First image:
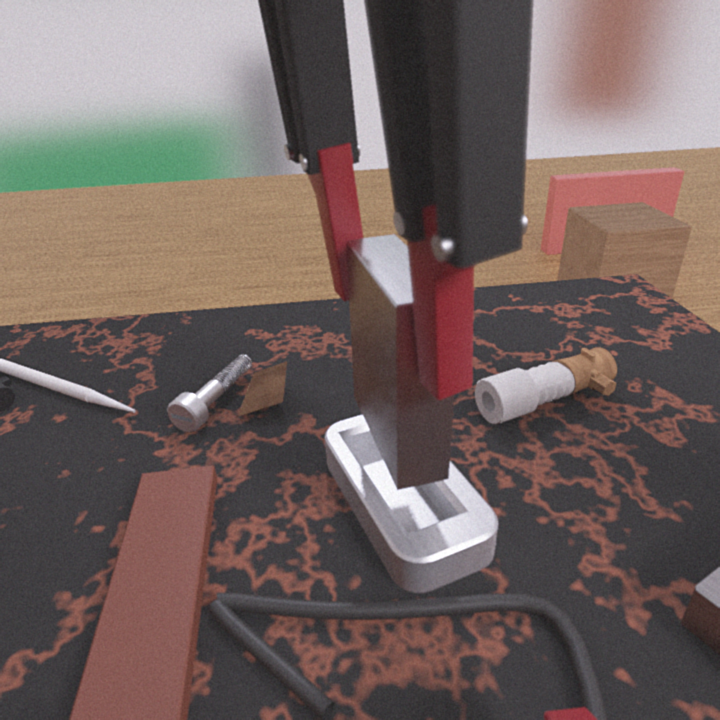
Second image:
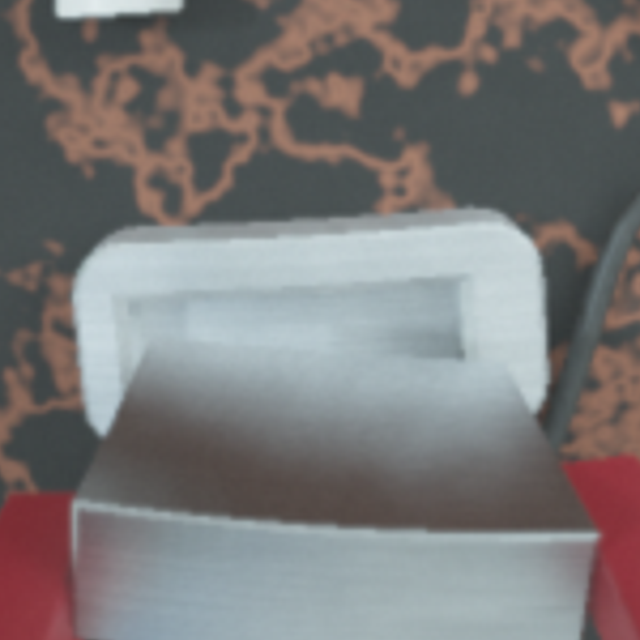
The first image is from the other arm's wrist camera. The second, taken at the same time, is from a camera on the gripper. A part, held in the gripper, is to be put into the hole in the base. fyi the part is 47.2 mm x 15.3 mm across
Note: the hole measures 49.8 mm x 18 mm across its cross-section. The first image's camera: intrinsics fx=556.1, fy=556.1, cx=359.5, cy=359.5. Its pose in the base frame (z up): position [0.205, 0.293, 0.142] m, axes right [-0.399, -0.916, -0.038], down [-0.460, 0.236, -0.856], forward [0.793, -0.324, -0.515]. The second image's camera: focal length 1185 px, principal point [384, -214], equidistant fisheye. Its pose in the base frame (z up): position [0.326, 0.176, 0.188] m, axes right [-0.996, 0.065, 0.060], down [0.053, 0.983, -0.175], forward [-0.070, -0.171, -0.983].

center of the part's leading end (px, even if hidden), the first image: [396, 435]
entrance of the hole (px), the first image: [396, 467]
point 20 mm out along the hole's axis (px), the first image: [396, 420]
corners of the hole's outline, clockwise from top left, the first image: [344, 433], [388, 420], [459, 509], [407, 528]
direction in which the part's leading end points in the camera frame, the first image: [0.04, 0.86, 0.52]
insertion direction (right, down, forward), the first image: [0.04, 0.86, 0.52]
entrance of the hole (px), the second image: [297, 355]
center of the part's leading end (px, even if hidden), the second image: [324, 402]
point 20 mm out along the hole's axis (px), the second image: [296, 399]
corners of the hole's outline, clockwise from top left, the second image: [125, 304], [461, 286], [468, 397], [137, 415]
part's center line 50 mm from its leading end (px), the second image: [331, 569]
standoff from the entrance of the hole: 17.2 mm
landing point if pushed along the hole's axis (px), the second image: [323, 365]
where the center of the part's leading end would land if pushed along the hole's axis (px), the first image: [396, 476]
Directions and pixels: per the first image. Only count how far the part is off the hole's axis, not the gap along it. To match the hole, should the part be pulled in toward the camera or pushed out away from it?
Pushed out
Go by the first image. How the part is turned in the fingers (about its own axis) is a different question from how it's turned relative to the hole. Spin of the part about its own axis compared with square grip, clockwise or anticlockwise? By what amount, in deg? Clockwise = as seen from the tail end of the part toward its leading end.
clockwise, 8 degrees
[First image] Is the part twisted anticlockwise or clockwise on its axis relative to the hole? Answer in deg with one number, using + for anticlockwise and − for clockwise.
-9
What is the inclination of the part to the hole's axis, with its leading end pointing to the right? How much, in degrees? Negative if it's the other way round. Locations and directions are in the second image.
0
